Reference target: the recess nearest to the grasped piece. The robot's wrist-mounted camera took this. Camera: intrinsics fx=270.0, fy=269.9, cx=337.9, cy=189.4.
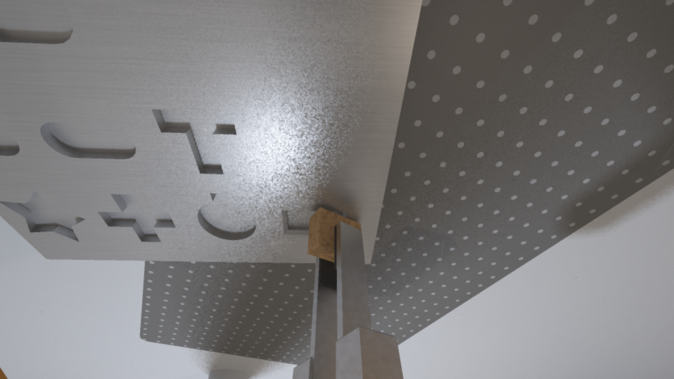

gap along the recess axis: 1 mm
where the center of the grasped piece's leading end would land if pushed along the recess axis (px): [335, 218]

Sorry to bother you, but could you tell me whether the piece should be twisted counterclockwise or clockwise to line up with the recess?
Counterclockwise

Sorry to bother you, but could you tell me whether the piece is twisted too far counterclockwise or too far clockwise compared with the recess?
Clockwise
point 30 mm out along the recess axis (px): [311, 268]

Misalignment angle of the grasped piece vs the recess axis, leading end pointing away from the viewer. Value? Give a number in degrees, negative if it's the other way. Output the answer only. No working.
-6

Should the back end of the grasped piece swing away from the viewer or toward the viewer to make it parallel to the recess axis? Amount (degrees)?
6° toward

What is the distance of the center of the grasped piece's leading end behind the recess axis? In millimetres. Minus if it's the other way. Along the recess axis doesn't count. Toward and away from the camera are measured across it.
-5

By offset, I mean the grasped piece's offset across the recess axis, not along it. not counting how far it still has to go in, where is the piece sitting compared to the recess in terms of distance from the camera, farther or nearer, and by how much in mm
nearer, 5 mm
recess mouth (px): [314, 223]
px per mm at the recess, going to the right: 1.8
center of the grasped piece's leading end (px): [335, 220]
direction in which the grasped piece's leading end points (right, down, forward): [-0.02, -0.71, 0.70]

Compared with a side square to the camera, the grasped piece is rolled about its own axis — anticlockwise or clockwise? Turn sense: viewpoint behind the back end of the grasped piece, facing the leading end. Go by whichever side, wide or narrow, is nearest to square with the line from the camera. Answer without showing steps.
clockwise
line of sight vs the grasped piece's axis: 52°
